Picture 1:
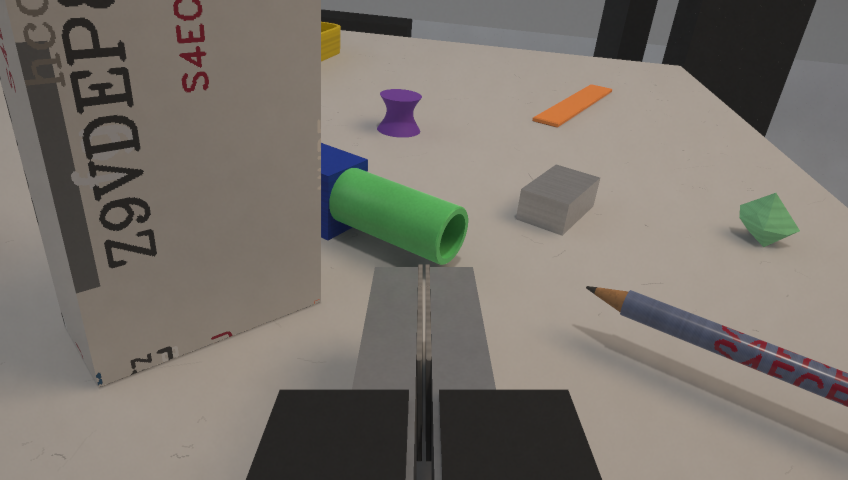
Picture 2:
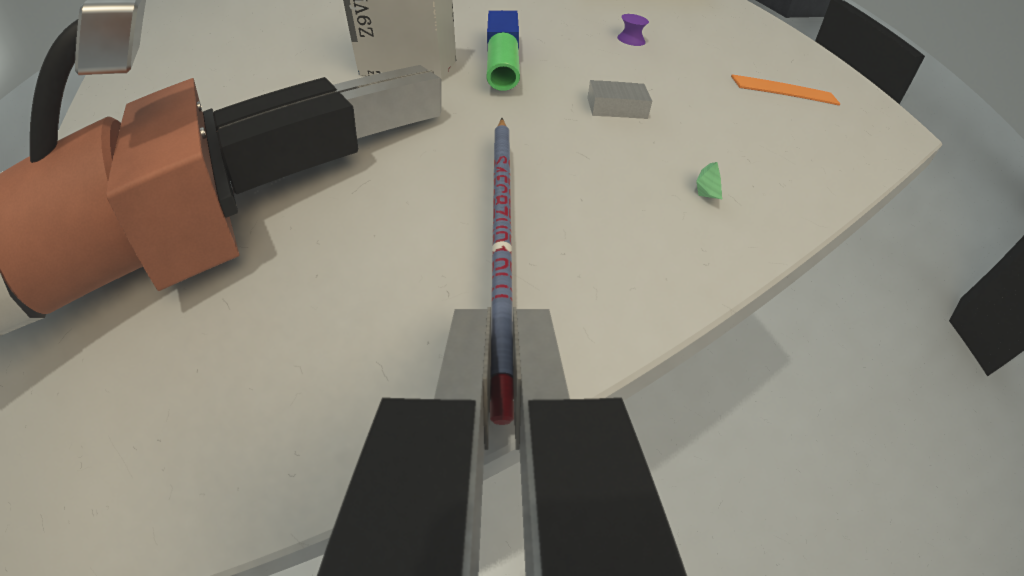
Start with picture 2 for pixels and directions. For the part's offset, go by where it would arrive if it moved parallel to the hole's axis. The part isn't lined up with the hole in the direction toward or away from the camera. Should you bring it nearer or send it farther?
Farther

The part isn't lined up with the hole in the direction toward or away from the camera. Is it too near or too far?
Too near
